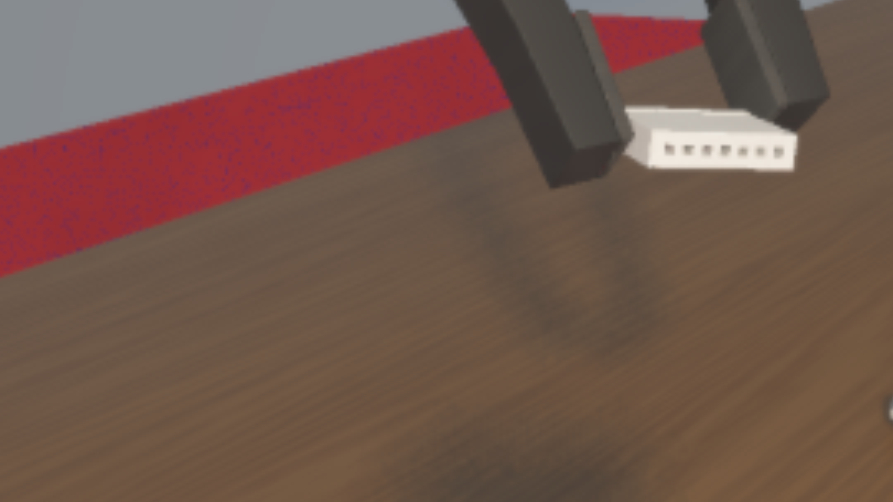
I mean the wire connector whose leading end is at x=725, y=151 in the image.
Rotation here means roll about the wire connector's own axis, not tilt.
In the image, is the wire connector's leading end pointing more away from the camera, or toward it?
Toward
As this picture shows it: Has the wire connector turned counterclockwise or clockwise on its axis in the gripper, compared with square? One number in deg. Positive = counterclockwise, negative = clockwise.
-12
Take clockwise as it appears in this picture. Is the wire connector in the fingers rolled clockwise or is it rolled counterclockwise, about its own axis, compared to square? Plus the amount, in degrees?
12° clockwise
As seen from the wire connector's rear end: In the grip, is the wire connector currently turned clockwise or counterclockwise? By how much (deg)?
12° counterclockwise
